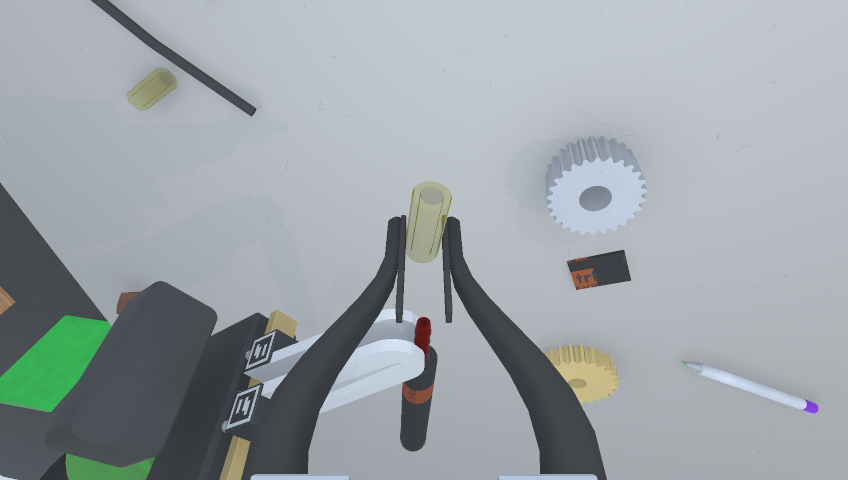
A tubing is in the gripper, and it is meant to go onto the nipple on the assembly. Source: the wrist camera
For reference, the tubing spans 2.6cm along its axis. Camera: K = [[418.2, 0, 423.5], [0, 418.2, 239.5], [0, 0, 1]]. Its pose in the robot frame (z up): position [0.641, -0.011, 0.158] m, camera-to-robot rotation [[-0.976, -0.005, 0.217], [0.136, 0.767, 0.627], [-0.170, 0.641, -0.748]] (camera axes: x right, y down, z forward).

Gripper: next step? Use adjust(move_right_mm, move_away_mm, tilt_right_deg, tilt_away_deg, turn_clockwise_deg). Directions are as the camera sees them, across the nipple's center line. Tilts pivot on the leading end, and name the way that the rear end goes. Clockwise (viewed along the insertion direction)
adjust(3.0, -8.4, -4, 7, 0)
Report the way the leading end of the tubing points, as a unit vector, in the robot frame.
[0.29, 0.94, -0.18]
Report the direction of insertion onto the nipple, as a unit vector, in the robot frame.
[0.20, 0.98, -0.07]
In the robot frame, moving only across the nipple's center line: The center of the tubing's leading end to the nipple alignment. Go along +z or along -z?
+z
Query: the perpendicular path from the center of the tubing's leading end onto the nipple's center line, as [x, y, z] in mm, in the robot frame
[-3.7, 1.3, 8.0]
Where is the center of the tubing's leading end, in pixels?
(421, 249)
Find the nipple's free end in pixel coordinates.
(423, 322)
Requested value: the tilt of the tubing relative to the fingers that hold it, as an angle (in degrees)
81 degrees
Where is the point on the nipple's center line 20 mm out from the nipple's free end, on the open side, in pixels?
(426, 289)
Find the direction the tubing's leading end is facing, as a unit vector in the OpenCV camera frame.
[-0.12, 0.60, 0.79]
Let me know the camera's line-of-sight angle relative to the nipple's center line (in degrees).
34 degrees
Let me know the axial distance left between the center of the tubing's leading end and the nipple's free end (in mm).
30 mm
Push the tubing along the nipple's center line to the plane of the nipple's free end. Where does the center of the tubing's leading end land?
(417, 303)
